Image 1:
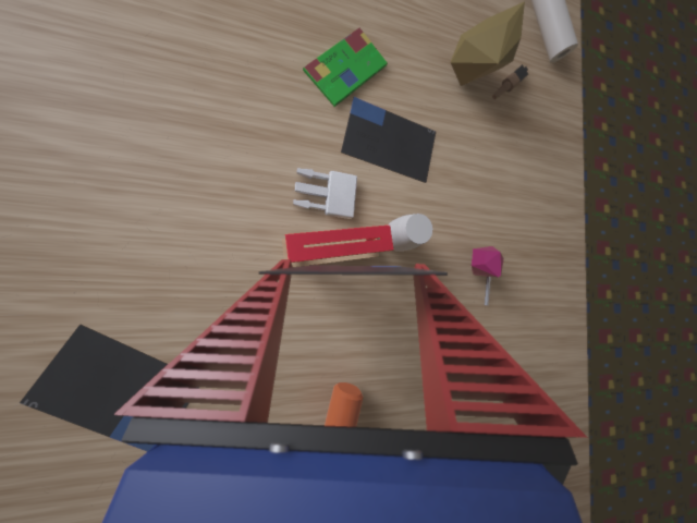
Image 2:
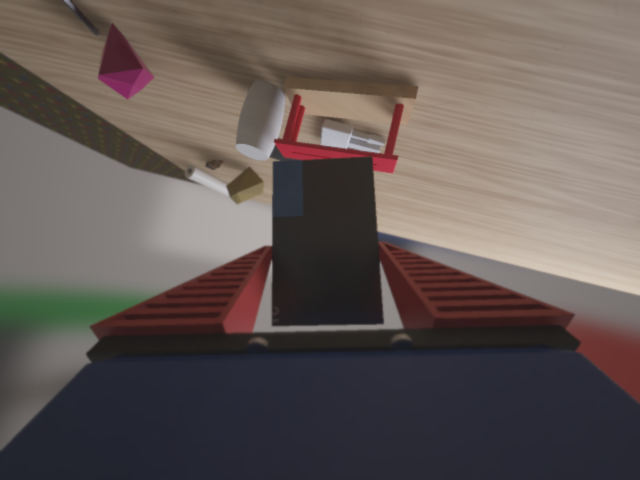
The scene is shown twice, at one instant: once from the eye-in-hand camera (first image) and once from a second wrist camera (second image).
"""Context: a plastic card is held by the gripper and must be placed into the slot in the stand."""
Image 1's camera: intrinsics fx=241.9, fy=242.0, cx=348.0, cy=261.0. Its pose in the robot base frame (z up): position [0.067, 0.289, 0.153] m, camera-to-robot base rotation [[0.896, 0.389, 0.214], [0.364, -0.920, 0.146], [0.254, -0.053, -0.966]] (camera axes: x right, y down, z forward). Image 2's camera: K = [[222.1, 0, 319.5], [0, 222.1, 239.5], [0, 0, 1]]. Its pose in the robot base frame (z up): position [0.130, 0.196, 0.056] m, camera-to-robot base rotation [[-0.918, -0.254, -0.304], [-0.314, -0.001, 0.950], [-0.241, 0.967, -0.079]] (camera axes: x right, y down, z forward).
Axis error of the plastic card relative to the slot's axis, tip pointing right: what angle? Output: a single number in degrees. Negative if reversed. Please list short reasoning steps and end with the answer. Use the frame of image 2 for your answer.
Tip at (322, 158)
50 mm back along its center line: (324, 251)
If it were straight, that would be at (299, 248)
The difference has a component of 25.3 px right
At about 1.94 px/mm, that's 25.3 / 1.94 = 13.0 mm
Its back end leans asin(13.0 / 50) = 15° that way, so its tip points left
=> -15
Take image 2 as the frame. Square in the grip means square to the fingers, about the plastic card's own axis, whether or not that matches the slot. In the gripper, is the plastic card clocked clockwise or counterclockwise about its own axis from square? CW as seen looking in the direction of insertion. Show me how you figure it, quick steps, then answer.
Across its tip, its midline runs from (275, 161) to (369, 156)
Square in the fingers, that would run from (274, 160) to (369, 157)
So it's rolled about 2° counterclockwise
=> Counterclockwise
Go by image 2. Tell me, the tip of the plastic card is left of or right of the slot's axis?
Left
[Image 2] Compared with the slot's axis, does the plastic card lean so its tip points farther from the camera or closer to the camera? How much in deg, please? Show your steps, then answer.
If it were straight, the plastic card would be seen about 66° from end-on
It's seen about 61° from end-on
Its back end leans 66 - 61 = 5° closer to the camera, so its tip points farther from the camera
=> Farther, 5°
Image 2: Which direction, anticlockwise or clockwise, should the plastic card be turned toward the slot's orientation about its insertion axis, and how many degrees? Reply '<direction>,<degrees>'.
anticlockwise,8
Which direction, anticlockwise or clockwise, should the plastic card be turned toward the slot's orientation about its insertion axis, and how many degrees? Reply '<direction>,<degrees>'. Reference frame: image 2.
anticlockwise,8
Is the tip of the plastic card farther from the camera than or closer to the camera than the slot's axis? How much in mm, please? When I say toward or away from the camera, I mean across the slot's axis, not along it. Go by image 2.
Closer, 16.2 mm
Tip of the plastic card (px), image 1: (352, 266)
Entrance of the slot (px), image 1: (344, 242)
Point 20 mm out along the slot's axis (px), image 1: (352, 237)
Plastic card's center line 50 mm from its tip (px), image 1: (352, 269)
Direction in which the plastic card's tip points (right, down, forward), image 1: [0.02, 0.00, 1.00]
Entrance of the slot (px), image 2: (332, 158)
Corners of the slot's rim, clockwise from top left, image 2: (291, 151), (375, 164), (375, 165), (292, 153)
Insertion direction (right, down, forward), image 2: [0.24, -0.97, 0.08]
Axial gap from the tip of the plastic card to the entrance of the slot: 9.3 mm
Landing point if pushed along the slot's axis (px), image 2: (326, 142)
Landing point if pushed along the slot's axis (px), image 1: (348, 266)
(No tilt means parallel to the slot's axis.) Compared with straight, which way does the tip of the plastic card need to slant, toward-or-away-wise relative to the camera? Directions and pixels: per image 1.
Toward the camera
